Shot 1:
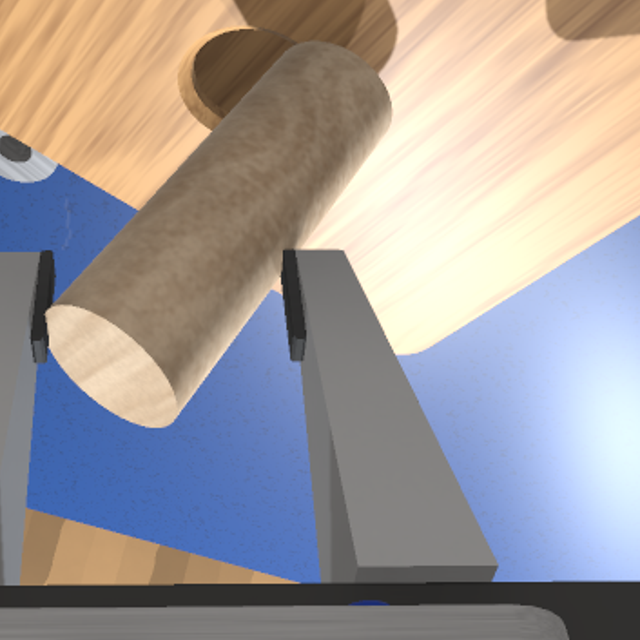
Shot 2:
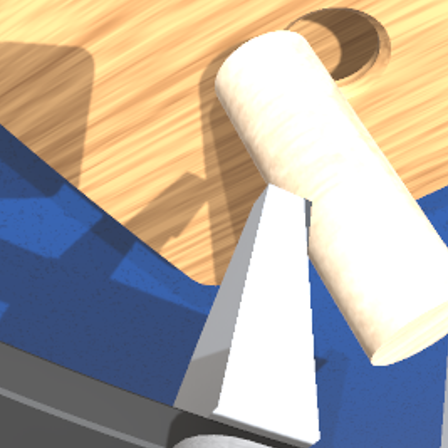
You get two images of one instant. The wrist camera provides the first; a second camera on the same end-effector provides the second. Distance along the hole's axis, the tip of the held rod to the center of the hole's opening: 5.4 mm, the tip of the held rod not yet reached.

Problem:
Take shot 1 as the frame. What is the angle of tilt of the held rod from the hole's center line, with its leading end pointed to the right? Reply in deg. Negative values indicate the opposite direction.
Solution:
21

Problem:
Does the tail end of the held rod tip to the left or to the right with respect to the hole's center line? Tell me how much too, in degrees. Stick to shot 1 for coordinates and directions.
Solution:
21° left
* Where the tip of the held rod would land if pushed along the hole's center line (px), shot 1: (335, 76)
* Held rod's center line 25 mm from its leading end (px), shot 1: (253, 191)
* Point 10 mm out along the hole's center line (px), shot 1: (241, 125)
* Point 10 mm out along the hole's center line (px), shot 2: (338, 89)

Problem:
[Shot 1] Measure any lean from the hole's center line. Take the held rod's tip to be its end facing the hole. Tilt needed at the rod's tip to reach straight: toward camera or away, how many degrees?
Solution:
Away, 4°
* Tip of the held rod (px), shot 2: (263, 70)
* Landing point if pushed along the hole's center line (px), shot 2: (260, 53)
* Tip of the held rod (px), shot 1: (332, 96)
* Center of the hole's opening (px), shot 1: (250, 87)
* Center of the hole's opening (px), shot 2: (330, 57)

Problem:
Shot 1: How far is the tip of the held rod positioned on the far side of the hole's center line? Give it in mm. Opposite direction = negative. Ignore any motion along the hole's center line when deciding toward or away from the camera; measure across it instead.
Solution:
-5.9

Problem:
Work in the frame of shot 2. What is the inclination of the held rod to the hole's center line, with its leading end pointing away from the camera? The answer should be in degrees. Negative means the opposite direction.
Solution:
-12

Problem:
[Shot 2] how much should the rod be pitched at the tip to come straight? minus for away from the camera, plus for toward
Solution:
-12°
